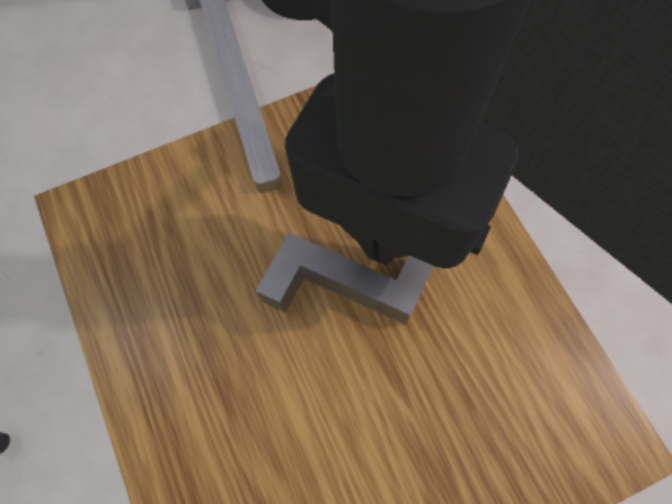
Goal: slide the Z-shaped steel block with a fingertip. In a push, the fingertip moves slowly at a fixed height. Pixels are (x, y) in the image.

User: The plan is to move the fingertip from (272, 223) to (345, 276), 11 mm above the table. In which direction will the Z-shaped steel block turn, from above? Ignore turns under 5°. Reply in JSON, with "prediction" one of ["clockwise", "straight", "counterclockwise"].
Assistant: {"prediction": "straight"}

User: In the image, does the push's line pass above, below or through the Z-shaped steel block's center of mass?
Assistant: Through it
